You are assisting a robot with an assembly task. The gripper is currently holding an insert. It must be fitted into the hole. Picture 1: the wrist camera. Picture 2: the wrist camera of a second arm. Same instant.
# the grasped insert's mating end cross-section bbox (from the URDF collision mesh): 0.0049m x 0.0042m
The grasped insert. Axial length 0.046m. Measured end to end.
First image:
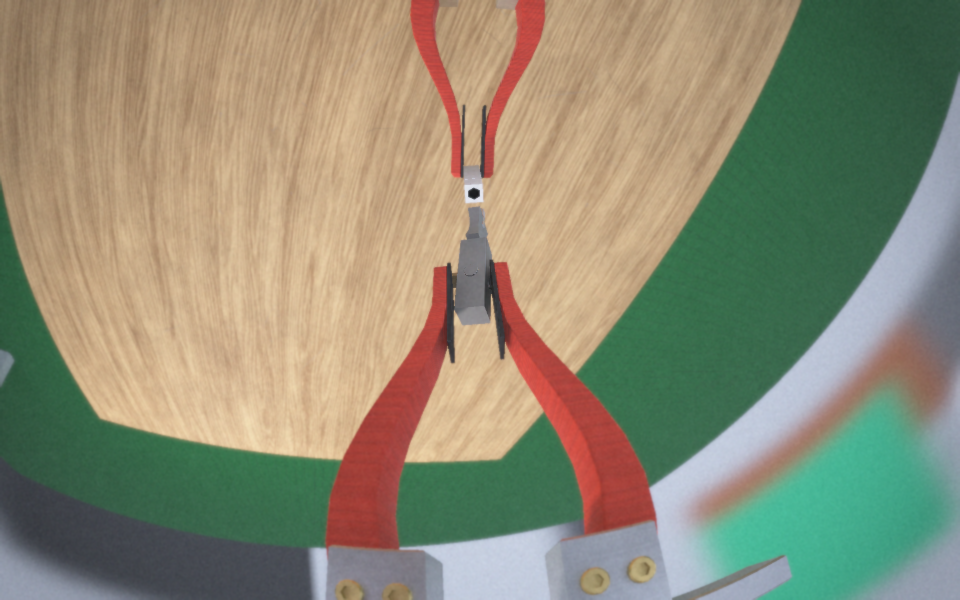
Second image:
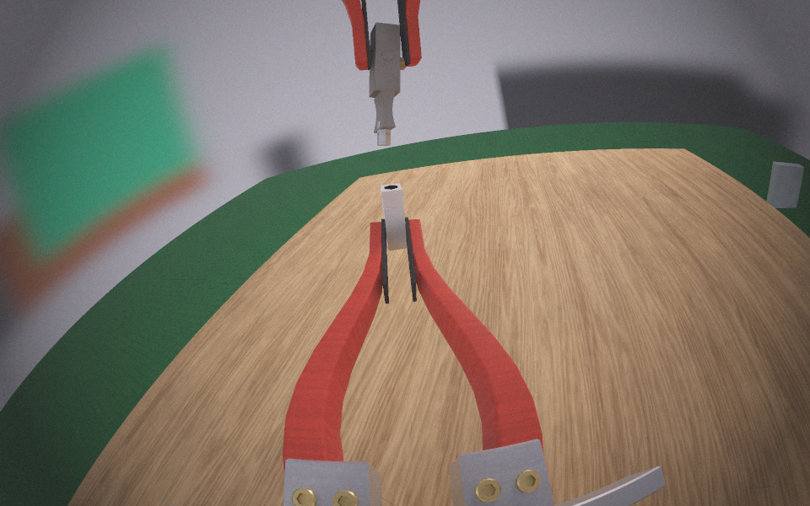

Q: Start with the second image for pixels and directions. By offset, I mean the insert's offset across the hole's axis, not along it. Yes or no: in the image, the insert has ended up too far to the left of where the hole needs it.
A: Yes
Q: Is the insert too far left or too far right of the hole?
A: left
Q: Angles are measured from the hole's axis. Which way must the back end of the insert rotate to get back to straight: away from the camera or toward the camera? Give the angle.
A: Toward the camera, 16°
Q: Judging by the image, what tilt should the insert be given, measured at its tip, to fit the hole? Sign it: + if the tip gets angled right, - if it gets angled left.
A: 5°
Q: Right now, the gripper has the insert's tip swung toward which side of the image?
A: Left
